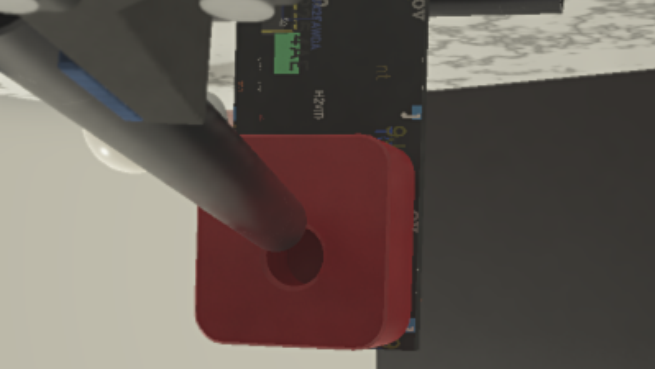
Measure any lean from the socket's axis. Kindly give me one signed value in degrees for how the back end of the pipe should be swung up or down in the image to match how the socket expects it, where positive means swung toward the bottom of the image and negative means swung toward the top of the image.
+7°

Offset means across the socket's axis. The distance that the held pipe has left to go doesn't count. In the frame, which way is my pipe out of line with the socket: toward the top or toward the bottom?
top

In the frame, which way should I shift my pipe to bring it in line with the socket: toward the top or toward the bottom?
bottom

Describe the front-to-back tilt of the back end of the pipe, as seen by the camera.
Leaning toward the camera

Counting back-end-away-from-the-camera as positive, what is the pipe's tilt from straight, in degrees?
-11 degrees
